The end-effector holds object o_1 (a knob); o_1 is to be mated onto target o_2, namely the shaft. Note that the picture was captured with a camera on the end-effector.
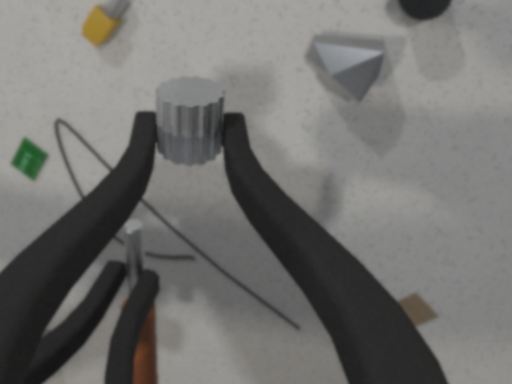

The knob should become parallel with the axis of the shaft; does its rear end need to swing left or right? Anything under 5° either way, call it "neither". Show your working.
Leading end at x=189, y=147
10 mm back along its center line: x=189, y=115
If it were straight, that would be at x=189, y=115
The difference has a component of 0.0 px left
At about 3.75 px/mm, that's 0.0 / 3.75 = 0.0 mm
Its rear end leans asin(0.0 / 10) = 0° that way
Answer: neither
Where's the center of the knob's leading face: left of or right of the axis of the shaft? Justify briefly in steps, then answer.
Leading end at x=189, y=147, shaft at x=133, y=224
Gap along the axis ≈ 31.5 mm
Pushed straight on, it lands at x=187, y=232
Its miss has a component of 54.4 px right
Scale that way ≈ 3.2 px/mm
Offset = 54.4 / 3.2 = 17.0 mm
Answer: right
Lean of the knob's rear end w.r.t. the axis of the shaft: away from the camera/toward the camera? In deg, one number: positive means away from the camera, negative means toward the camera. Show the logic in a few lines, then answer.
If it were straight, the knob would be seen about 57° from end-on
It's seen about 57° from end-on
Its rear end leans 57 - 57 = 0°
Answer: 0
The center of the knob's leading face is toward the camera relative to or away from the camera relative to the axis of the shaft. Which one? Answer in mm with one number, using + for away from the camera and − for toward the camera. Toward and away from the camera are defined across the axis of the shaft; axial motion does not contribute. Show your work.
Leading end at x=189, y=147, shaft at x=133, y=224
Gap along the axis ≈ 31.5 mm
Pushed straight on, it lands at x=187, y=232
Its miss has a component of 9.5 px toward the camera
Scale that way ≈ 2.23 px/mm
Offset = 9.5 / 2.23 = 4.3 mm
Answer: -4.3
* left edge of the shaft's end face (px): x=125, y=224
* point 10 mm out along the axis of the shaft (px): x=131, y=199
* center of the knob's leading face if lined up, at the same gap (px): x=128, y=140
